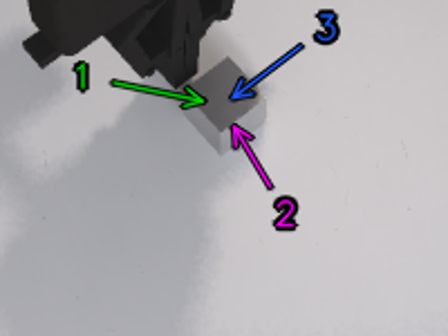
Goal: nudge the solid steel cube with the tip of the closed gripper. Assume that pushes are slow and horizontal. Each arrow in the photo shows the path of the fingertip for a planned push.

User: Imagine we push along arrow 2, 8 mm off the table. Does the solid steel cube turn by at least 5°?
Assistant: No
